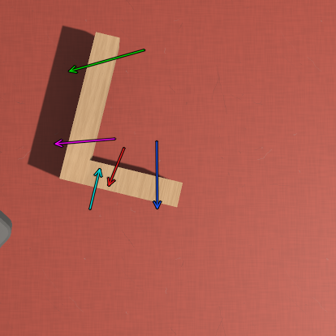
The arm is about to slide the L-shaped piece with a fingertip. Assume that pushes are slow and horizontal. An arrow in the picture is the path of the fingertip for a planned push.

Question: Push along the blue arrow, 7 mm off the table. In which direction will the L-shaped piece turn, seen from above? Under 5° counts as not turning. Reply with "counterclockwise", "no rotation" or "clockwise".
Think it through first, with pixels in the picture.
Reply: The push goes from [156, 141] to [157, 208].
In the picture, it goes mostly down.
The center of mass is at [106, 138].
The push's line passes right of the center of mass.
Pushing down, right of the center of mass, turns it clockwise.
Answer: clockwise
